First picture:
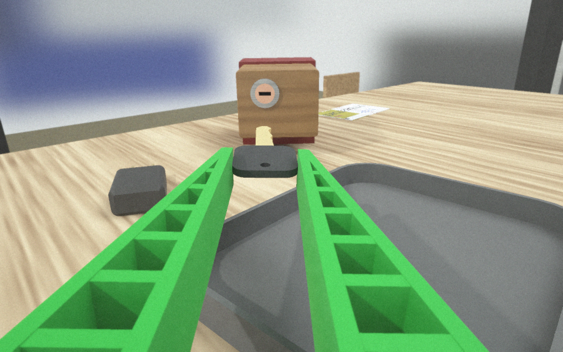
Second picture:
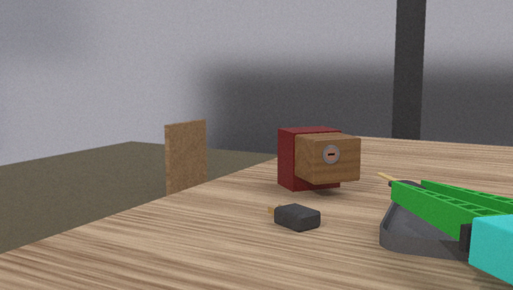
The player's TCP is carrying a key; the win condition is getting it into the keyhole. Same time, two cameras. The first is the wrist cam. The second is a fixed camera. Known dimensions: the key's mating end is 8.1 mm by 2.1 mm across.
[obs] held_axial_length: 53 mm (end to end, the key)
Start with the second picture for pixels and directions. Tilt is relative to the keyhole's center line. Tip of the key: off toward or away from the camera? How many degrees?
Toward, 4°
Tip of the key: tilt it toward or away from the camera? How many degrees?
Away, 4°
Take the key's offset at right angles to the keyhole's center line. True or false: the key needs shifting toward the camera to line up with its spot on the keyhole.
True
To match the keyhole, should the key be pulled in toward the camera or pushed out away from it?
Pulled in
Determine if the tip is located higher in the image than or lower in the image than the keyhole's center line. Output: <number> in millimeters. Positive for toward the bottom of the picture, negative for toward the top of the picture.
2.7
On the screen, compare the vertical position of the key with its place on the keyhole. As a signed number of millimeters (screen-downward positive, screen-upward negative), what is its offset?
+2.7 mm
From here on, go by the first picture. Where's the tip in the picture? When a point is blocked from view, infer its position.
x=264, y=128
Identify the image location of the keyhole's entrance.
x=264, y=93
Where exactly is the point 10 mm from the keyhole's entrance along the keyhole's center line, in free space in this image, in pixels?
x=264, y=95
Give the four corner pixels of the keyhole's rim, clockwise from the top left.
x=258, y=91, x=270, y=91, x=270, y=95, x=258, y=95
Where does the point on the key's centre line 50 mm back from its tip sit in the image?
x=265, y=170
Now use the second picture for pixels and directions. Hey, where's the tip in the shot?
x=378, y=173
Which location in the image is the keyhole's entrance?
x=331, y=154
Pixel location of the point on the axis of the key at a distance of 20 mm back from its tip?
x=392, y=179
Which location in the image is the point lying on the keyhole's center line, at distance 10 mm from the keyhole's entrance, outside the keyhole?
x=335, y=155
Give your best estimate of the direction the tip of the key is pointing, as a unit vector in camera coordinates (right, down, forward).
[-0.39, -0.23, 0.89]
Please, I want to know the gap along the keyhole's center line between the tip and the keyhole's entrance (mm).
88.0 mm
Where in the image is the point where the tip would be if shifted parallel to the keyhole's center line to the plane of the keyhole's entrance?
x=332, y=157
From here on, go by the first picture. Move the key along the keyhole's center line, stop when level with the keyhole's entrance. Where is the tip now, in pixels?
x=268, y=98
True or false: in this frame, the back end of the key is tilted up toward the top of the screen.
False
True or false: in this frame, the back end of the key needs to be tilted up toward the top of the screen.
True
